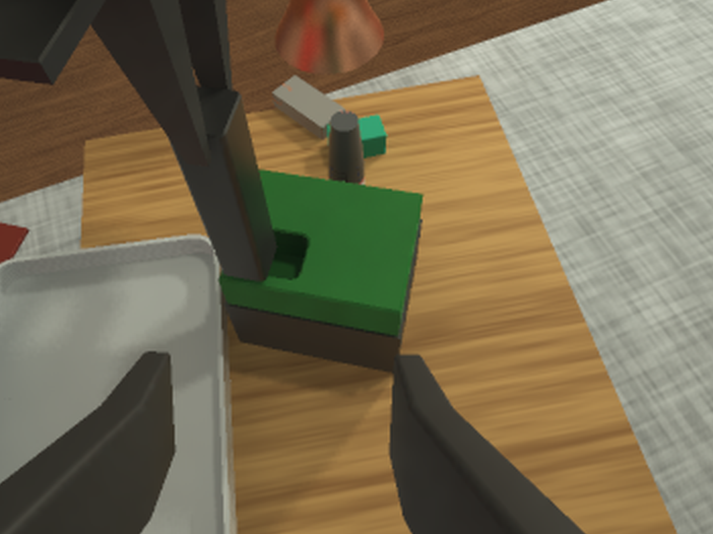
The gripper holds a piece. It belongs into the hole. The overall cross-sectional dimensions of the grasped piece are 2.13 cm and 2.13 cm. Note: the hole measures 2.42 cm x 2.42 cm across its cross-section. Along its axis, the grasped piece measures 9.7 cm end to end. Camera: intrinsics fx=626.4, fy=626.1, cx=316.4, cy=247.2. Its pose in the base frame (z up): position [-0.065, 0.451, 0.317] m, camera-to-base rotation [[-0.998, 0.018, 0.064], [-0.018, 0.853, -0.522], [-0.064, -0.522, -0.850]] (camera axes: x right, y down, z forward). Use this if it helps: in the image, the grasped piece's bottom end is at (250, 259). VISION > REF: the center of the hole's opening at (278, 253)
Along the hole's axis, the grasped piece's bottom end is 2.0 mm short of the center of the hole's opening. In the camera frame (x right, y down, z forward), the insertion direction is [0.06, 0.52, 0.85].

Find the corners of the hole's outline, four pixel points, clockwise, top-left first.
(260, 227), (310, 235), (297, 280), (245, 271)

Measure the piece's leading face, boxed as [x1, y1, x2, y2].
[223, 237, 276, 281]

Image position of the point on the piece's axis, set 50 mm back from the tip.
(229, 194)

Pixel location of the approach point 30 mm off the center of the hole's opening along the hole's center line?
(270, 216)

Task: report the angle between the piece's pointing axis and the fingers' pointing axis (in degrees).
0 deg

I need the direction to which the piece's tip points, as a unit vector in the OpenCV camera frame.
[0.07, 0.52, 0.85]

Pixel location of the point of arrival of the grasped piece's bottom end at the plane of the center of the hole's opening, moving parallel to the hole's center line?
(250, 261)

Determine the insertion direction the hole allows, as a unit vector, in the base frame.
[0.00, 0.00, -1.00]

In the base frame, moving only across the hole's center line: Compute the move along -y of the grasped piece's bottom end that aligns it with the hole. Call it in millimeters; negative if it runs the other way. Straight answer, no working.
4.1

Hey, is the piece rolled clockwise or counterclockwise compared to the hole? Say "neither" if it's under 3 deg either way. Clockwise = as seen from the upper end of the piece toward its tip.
neither

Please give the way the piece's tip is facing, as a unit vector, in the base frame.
[0.00, -0.01, -1.00]

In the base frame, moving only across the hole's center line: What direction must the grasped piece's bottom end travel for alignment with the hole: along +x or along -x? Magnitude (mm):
-x, 12.6 mm

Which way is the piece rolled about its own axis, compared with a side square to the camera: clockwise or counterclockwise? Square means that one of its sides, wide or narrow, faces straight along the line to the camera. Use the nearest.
clockwise

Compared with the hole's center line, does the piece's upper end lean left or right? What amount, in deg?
0 deg

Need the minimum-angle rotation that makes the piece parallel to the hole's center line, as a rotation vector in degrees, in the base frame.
[0, 0, 0]
